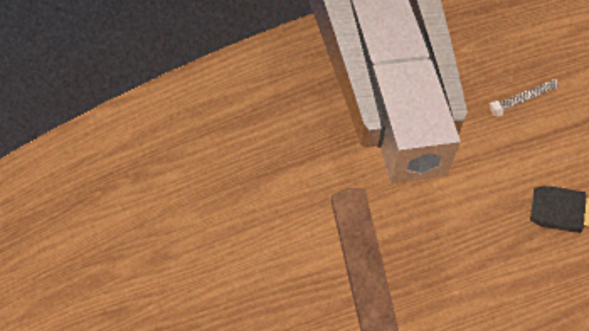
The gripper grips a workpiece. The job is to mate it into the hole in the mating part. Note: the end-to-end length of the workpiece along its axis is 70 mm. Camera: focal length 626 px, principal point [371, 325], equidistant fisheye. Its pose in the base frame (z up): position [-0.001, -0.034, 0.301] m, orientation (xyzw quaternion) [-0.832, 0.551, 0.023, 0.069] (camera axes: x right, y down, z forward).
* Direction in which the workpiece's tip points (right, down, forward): [-0.23, -0.97, 0.09]
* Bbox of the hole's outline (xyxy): [407, 154, 441, 173]
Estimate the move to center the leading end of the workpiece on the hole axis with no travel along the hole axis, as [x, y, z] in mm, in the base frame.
[12.7, -19.2, -11.4]
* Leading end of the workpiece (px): [347, 193]
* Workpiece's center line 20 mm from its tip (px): [364, 264]
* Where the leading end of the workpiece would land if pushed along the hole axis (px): [340, 166]
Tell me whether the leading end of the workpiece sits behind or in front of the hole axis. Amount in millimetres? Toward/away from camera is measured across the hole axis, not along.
In front, 11.5 mm
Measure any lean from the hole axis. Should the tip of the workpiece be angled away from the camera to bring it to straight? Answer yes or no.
yes
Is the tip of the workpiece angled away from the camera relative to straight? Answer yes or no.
no
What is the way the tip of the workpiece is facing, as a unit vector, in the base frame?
[0.81, 0.59, 0.03]
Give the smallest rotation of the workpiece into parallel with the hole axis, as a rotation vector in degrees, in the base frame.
[-6, 8, 1]
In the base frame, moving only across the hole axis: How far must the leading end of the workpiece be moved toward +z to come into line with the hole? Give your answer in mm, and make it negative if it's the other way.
-11.4
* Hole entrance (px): [424, 163]
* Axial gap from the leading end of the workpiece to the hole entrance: 8.6 mm
